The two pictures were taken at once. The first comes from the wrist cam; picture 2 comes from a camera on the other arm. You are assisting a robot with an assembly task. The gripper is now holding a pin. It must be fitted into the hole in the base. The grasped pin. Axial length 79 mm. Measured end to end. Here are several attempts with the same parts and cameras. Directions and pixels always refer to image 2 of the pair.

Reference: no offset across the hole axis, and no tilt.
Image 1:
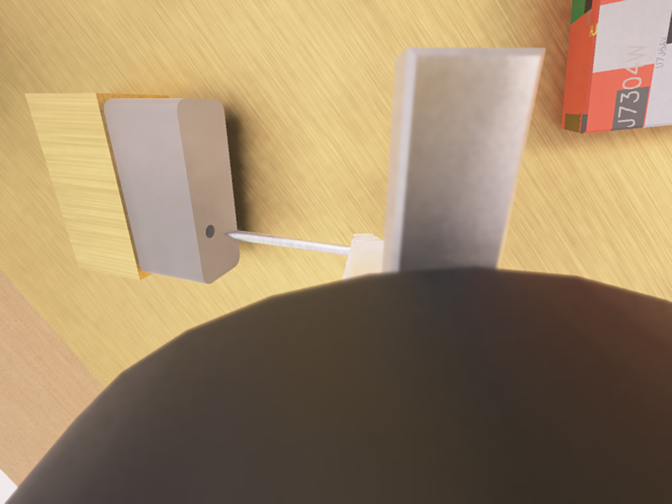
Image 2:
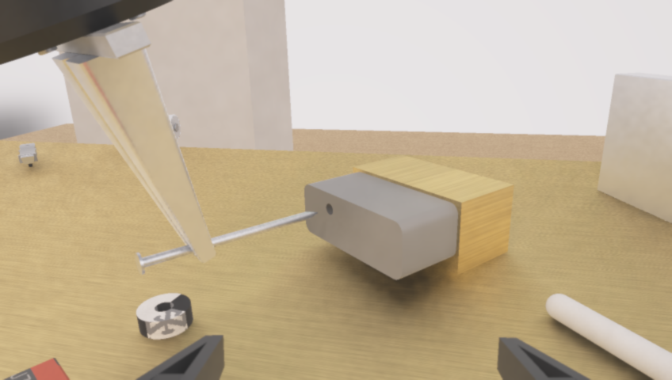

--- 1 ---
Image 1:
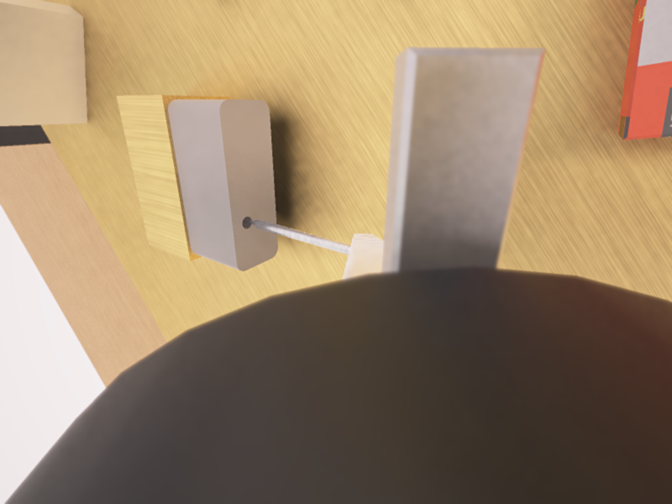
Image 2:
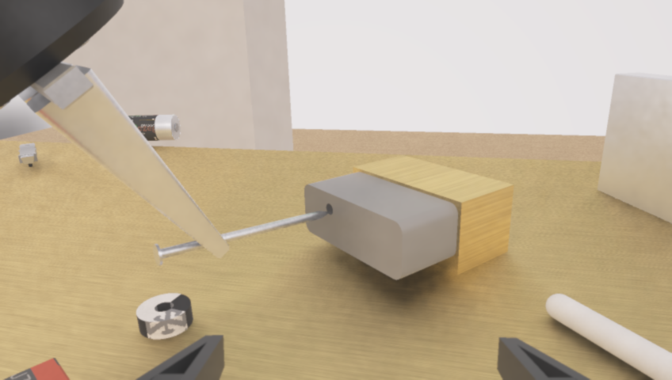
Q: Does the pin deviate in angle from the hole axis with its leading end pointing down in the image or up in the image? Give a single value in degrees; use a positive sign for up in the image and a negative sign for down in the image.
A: -2
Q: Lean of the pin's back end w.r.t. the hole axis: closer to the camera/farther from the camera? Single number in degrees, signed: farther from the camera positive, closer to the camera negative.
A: -1
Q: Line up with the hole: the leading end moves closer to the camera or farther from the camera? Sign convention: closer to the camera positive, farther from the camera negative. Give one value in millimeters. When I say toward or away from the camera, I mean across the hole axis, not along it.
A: 0.5
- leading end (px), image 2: (329, 212)
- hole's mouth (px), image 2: (329, 209)
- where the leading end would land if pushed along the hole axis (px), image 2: (329, 212)
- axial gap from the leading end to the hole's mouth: 0.2 mm

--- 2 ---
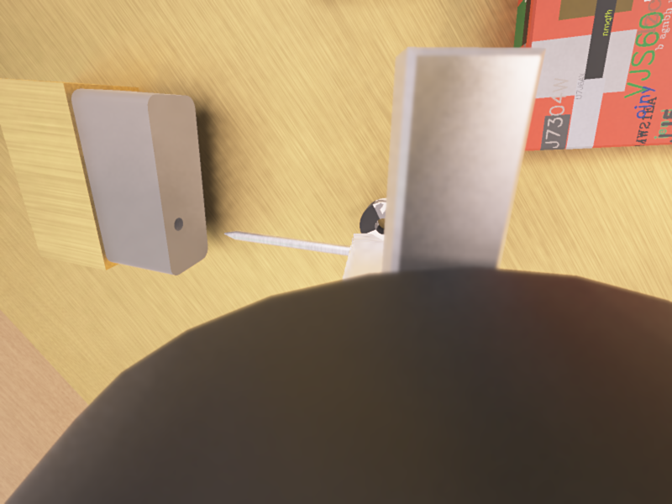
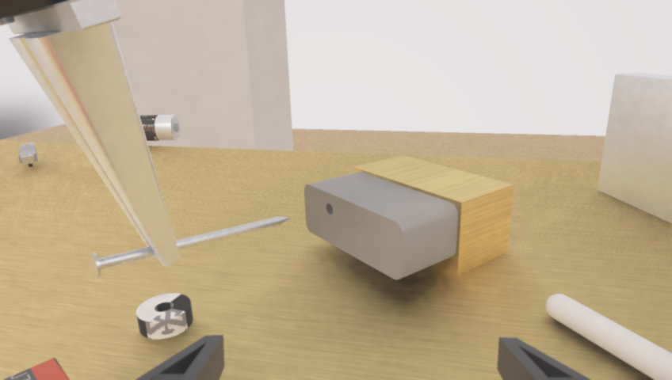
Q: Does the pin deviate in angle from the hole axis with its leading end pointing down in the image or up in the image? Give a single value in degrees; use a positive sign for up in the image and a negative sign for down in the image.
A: -2
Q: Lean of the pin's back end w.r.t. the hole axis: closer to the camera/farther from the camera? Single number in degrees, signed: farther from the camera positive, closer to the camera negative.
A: -5
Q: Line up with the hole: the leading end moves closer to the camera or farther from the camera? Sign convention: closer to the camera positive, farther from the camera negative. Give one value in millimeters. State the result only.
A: -0.4
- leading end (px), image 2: (289, 218)
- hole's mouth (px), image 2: (329, 209)
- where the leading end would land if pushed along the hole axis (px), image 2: (329, 206)
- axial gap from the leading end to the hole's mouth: 21.6 mm
